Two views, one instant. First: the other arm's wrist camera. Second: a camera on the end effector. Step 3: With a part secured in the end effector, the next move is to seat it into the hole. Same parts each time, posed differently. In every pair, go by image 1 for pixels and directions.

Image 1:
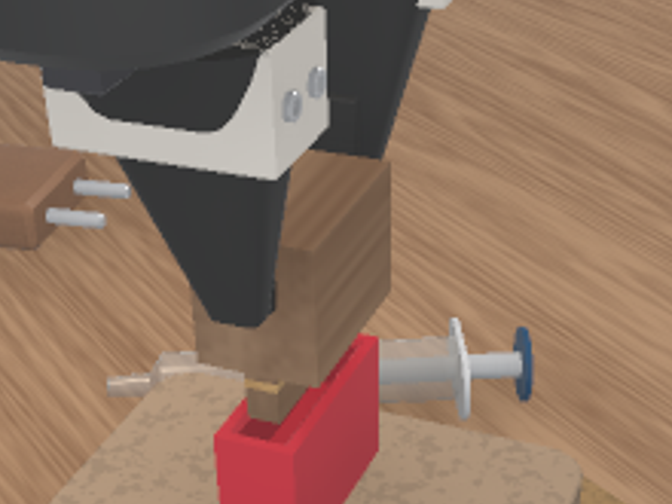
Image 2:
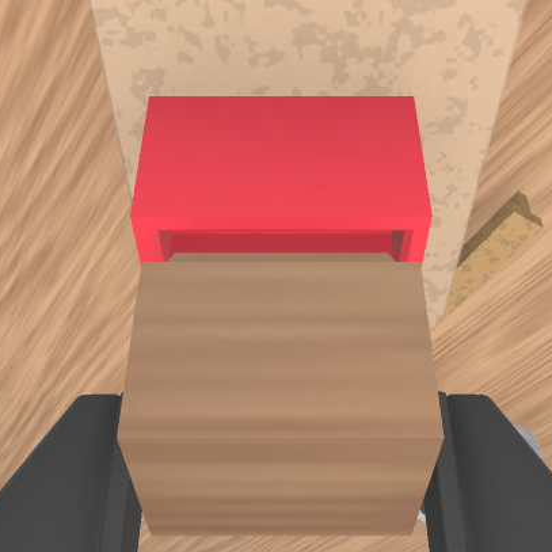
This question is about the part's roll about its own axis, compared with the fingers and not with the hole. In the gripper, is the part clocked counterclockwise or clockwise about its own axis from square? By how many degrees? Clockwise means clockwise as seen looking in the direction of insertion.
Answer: 0°
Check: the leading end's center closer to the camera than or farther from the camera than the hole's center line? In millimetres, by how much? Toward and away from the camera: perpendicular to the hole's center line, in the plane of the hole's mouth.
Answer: 0.0 mm
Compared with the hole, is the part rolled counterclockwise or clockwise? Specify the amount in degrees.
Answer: 0°
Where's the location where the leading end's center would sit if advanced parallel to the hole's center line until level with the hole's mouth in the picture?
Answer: (299, 384)

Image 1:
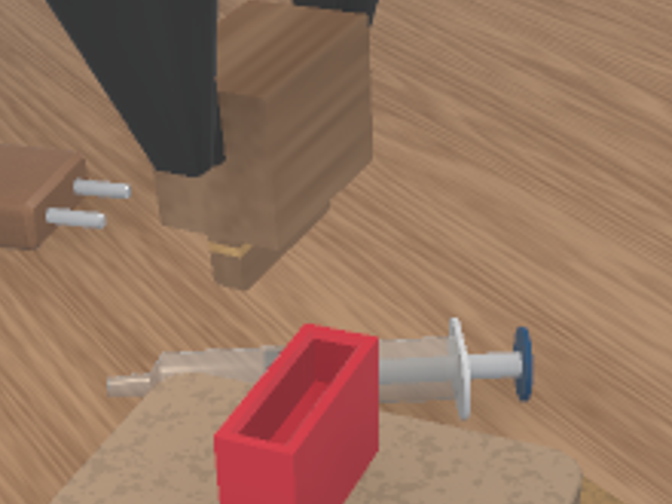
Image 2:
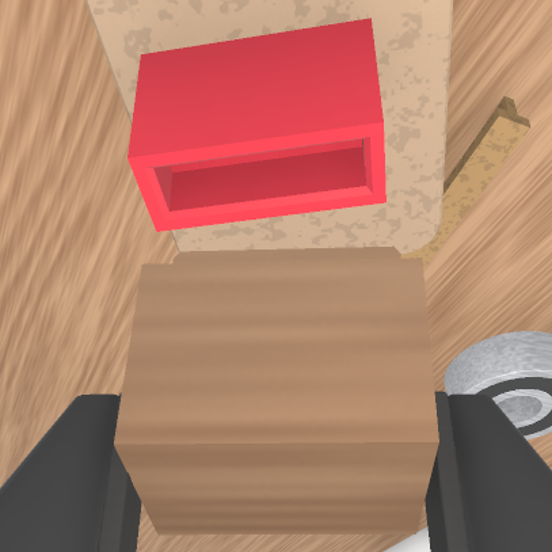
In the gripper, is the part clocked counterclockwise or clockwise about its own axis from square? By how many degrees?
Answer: 3° counterclockwise
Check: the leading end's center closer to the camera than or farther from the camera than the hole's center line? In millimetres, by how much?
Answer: 6.7 mm farther
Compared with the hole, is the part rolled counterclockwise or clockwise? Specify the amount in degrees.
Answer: 5° clockwise
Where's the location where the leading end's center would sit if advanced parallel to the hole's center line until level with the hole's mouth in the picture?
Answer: (281, 365)

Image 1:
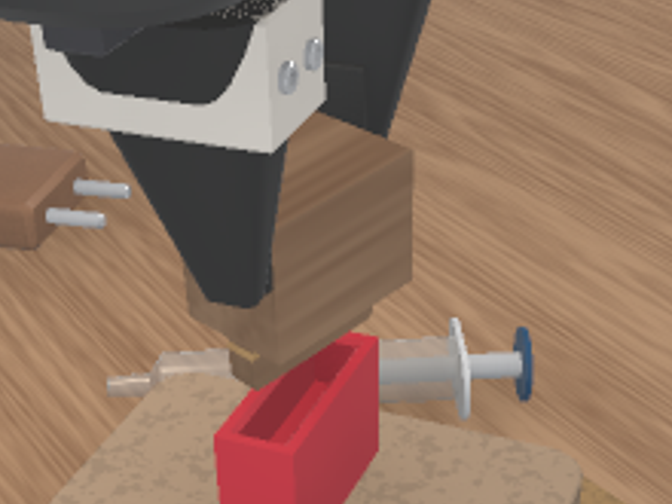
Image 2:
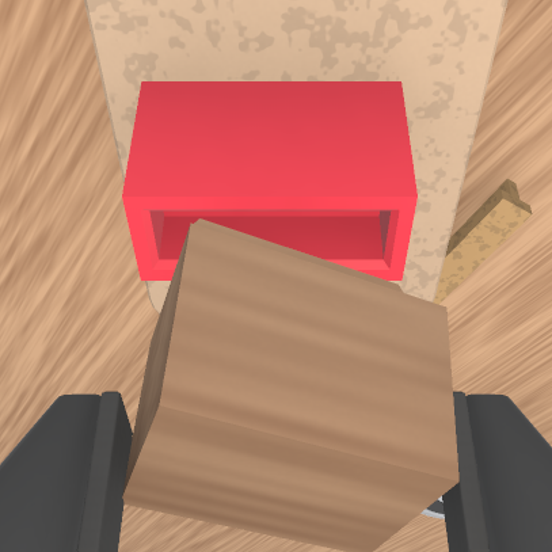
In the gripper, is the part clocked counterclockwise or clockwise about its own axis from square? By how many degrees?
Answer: 21° clockwise
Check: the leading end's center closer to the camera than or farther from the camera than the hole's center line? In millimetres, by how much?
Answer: 3.4 mm farther
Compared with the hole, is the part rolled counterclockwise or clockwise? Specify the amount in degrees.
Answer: 21° clockwise
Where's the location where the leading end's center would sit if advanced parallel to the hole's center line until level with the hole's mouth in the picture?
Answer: (305, 374)

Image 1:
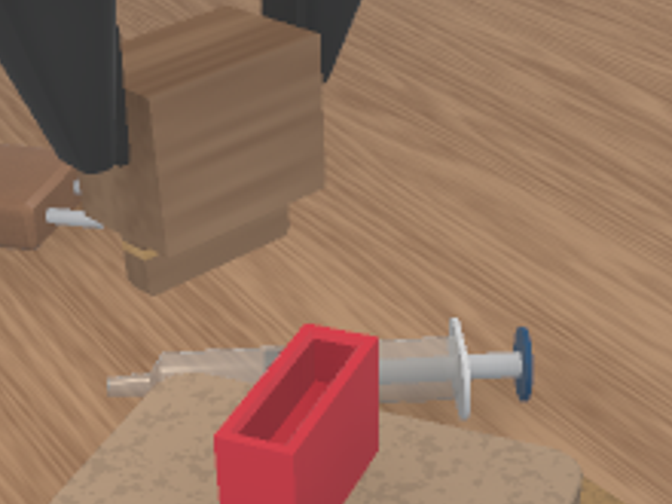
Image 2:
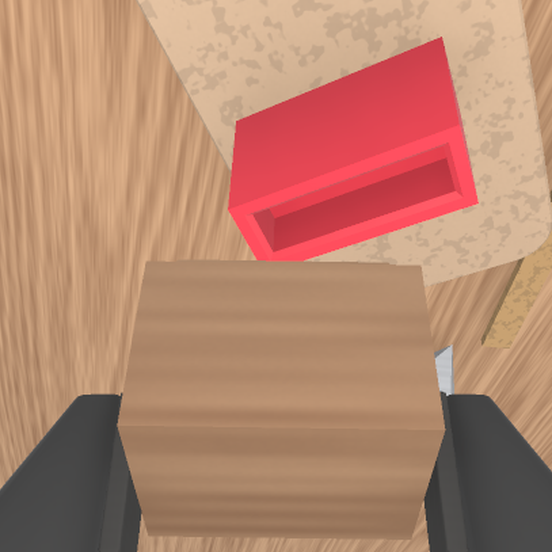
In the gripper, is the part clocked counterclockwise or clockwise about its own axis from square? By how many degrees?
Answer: 1° clockwise
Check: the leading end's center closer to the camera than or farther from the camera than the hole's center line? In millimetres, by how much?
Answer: 0.8 mm closer
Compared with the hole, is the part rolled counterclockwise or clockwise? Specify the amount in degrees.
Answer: 24° clockwise
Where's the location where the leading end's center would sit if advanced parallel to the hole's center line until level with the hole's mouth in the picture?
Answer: (222, 392)

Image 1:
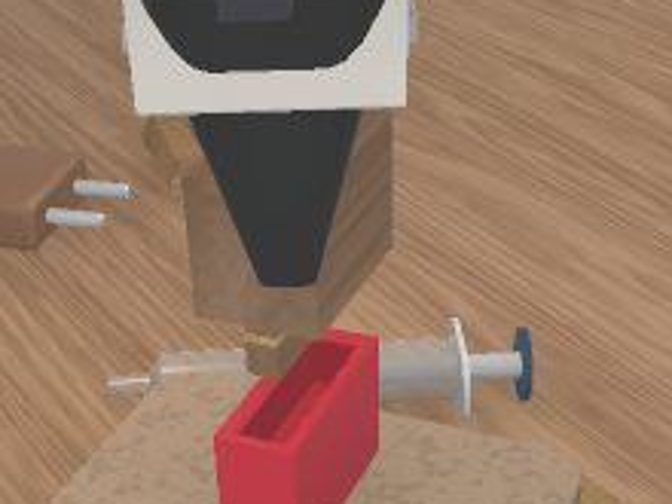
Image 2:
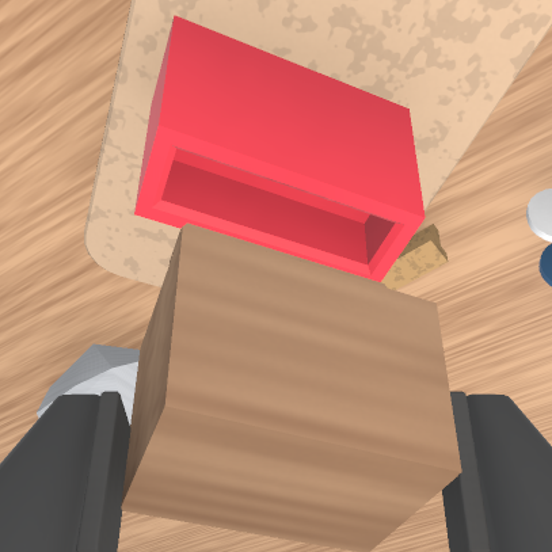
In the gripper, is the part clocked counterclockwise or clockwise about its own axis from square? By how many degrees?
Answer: 22° clockwise
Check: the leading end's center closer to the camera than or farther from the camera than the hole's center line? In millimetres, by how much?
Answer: 0.4 mm farther
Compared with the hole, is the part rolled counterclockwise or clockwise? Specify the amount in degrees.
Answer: 0°
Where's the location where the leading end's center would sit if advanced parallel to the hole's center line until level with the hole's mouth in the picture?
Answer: (301, 383)

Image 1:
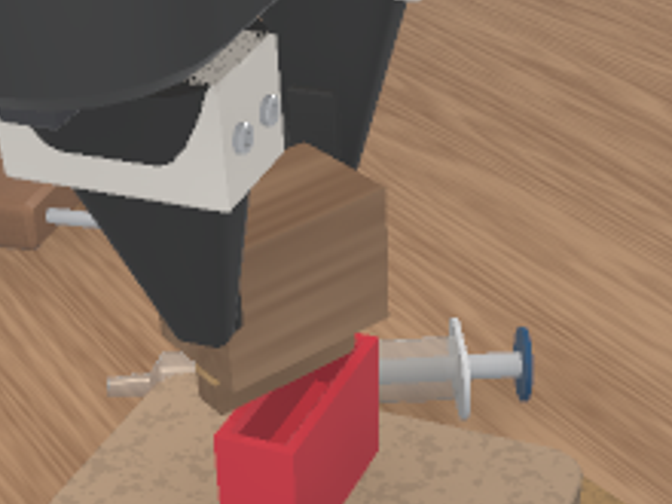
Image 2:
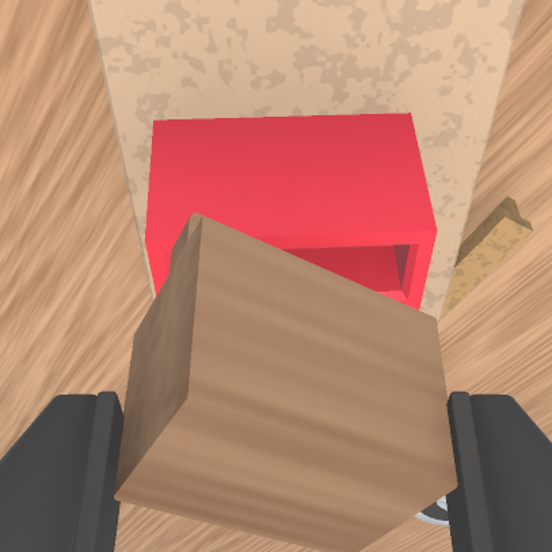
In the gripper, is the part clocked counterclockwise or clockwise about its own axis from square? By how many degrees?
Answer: 30° clockwise
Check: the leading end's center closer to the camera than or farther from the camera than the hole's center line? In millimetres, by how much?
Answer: 0.4 mm farther
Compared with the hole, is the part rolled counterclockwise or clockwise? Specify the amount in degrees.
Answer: 30° clockwise
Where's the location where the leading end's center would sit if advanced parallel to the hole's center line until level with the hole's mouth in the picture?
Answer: (279, 384)
